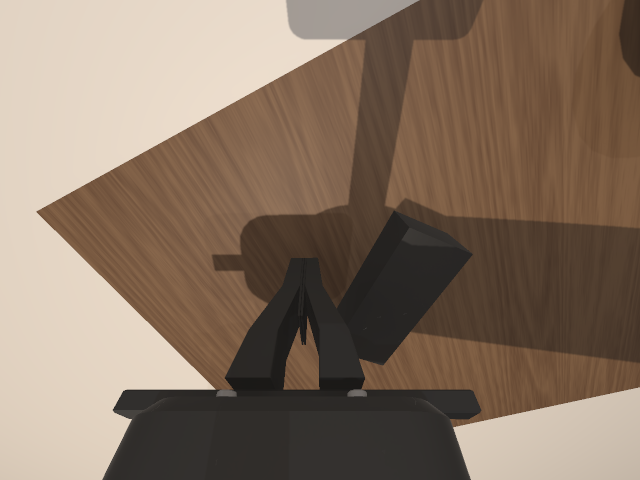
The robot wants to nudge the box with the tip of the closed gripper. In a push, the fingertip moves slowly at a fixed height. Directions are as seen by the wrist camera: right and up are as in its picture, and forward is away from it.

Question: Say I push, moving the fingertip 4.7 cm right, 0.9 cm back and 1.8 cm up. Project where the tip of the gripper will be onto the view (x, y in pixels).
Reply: [408, 238]

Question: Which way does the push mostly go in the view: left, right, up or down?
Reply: right

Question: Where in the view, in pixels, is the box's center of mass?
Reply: [388, 293]

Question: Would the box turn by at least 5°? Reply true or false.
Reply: true

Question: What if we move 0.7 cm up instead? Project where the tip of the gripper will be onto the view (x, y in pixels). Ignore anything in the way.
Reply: [305, 260]

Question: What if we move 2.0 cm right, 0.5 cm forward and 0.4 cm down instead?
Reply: [345, 280]

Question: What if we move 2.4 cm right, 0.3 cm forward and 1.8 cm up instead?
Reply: [352, 237]

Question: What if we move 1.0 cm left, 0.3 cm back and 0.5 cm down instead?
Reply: [283, 286]
